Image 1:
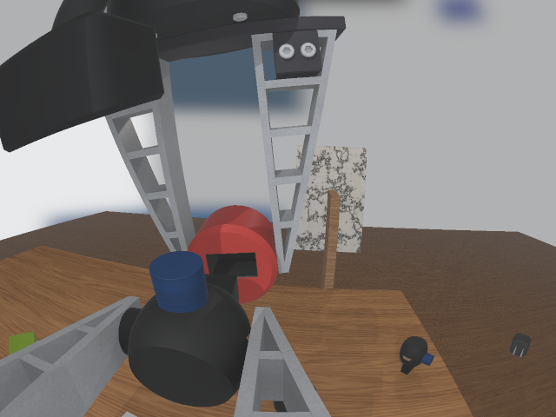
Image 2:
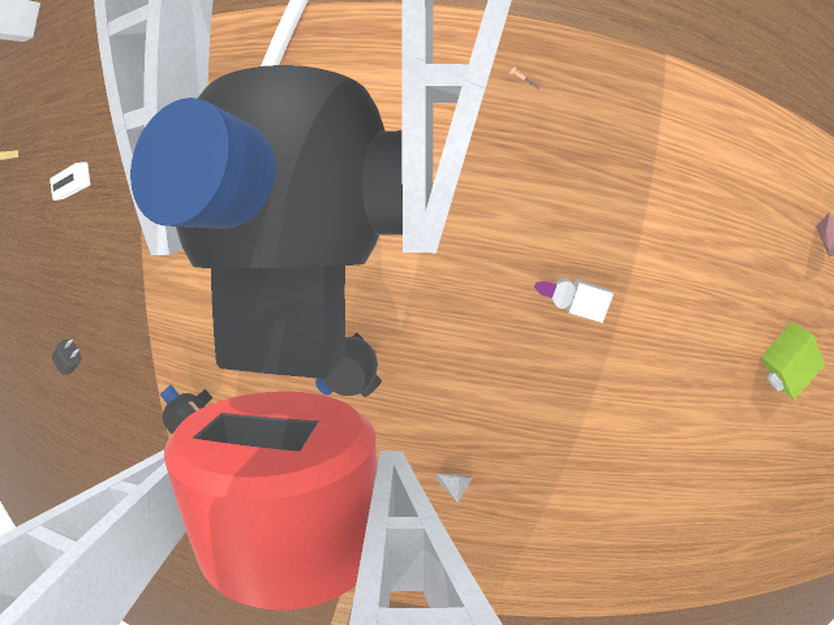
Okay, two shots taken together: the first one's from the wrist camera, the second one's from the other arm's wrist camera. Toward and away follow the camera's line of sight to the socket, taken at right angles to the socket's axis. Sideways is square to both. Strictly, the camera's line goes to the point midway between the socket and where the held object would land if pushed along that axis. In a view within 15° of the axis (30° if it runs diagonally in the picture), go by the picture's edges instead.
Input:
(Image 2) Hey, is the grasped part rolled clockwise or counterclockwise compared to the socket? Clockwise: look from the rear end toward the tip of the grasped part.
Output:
clockwise
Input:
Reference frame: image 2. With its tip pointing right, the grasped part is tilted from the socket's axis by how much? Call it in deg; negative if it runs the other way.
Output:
-2
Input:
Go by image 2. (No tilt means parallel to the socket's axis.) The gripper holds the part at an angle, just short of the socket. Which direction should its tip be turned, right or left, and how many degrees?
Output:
Right, 2 degrees
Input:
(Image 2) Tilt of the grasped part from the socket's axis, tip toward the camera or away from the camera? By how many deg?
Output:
0°
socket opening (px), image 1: (231, 265)
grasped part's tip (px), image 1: (213, 285)
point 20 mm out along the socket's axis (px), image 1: (223, 294)
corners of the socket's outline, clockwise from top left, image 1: (206, 254), (254, 253), (257, 276), (210, 277)
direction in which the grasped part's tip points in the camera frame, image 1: [0.01, -0.33, 0.94]
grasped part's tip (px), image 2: (281, 365)
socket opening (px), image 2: (256, 430)
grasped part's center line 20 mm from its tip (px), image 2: (278, 244)
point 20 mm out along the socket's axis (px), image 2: (243, 320)
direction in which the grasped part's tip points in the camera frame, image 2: [-0.02, 0.99, 0.16]
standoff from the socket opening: 12 mm
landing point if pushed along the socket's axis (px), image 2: (288, 429)
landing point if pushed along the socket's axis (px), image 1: (218, 269)
